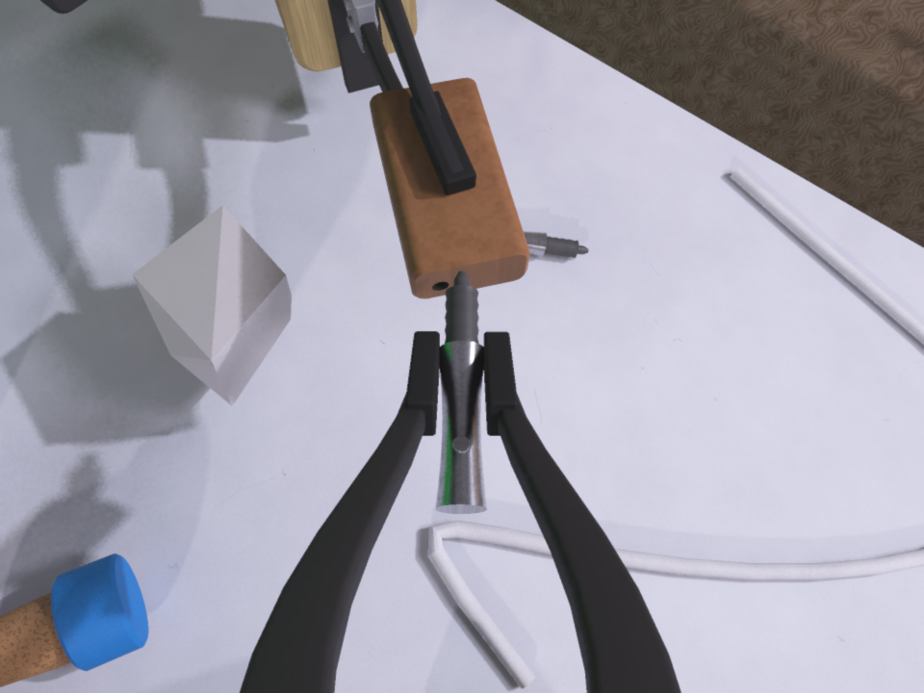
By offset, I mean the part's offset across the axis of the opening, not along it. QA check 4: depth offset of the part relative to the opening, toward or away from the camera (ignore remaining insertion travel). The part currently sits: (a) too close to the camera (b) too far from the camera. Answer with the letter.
a
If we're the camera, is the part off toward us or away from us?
toward us
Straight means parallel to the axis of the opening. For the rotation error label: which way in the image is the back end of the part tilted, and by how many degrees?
Left, 13°
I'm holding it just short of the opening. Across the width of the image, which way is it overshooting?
To the right.
